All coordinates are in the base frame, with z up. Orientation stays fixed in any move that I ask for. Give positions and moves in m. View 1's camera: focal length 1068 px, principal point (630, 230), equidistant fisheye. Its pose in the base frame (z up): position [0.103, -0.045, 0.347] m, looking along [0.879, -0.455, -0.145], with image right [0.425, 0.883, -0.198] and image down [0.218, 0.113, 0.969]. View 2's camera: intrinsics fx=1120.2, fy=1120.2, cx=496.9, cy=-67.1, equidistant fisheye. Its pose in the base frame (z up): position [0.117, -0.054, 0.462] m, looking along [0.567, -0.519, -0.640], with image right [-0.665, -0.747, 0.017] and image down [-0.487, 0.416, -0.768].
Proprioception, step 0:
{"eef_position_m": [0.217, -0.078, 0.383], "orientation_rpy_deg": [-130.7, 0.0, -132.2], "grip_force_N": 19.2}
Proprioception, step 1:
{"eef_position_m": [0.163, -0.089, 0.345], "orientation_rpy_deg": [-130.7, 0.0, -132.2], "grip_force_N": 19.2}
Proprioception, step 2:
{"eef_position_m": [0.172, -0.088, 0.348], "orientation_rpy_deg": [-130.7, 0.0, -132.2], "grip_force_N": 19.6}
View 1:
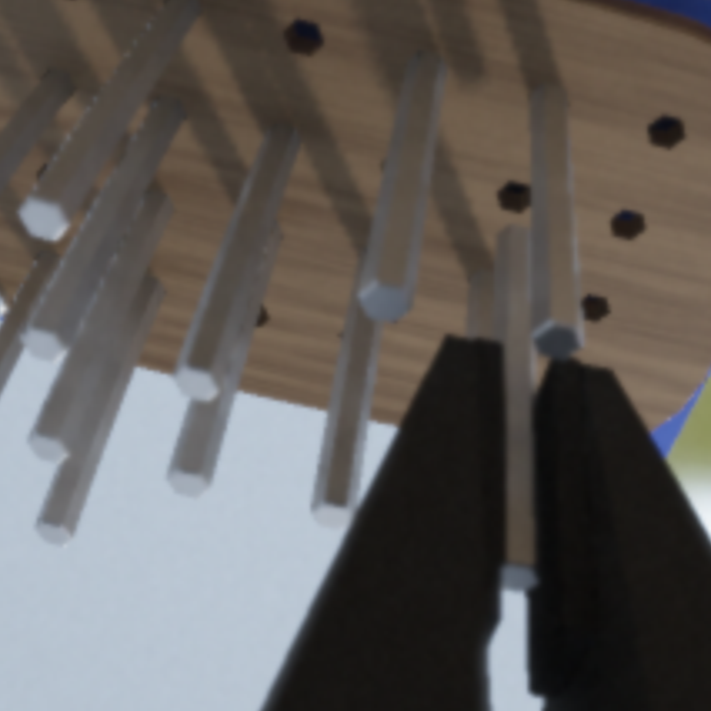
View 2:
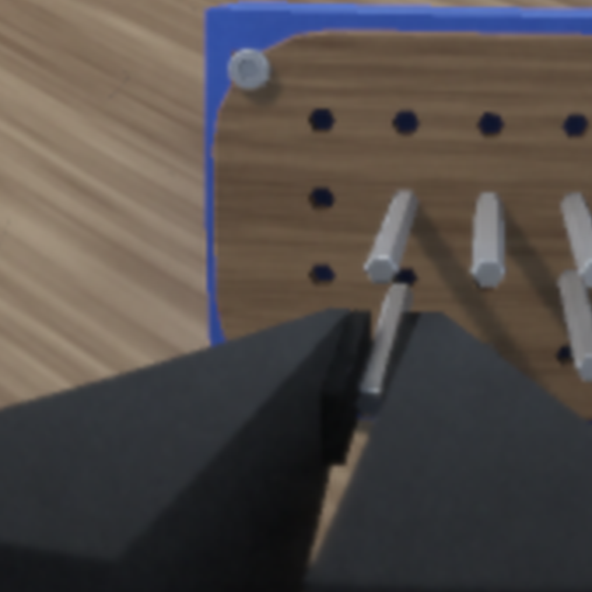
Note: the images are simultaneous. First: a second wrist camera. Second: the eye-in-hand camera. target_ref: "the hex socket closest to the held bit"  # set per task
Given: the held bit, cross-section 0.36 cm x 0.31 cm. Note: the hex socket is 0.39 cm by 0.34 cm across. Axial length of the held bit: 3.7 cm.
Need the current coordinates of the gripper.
[0.172, -0.088, 0.348]
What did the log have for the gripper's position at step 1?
[0.163, -0.089, 0.345]
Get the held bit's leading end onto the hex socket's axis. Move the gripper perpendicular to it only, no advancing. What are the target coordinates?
[0.172, -0.088, 0.348]
